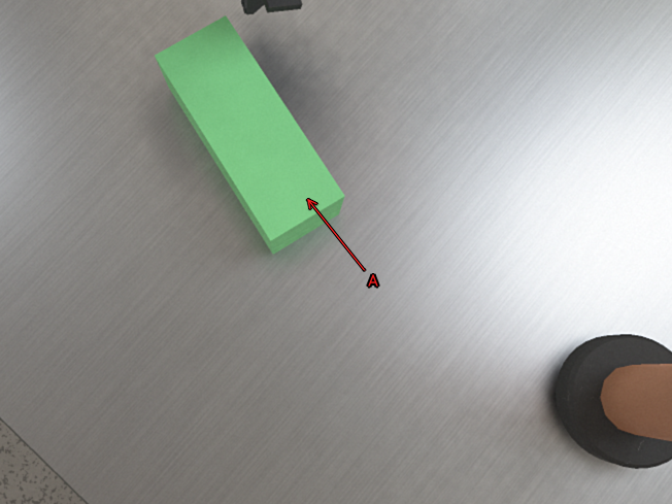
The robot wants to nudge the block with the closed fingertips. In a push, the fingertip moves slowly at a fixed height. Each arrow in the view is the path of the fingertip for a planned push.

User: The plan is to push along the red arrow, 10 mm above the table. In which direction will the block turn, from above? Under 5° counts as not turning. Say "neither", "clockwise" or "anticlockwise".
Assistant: neither
